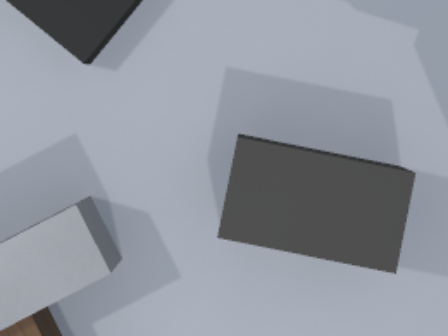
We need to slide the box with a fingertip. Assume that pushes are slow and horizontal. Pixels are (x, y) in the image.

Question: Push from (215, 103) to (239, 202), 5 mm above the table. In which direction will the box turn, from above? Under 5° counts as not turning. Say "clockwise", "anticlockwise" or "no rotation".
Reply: anticlockwise
